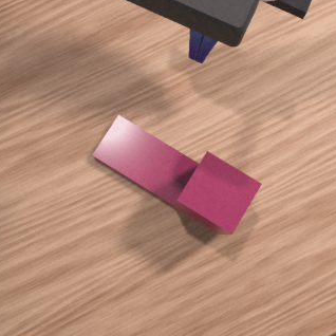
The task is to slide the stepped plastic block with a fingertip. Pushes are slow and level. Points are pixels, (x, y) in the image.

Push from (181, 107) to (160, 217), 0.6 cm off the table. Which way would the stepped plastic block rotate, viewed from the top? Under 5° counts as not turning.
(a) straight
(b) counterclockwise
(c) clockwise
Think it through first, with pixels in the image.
In the image, it goes mostly down.
The center of mass is at (198, 188).
The push's line passes left of the center of mass.
Pushing down, left of the center of mass, turns it counterclockwise.
Answer: b
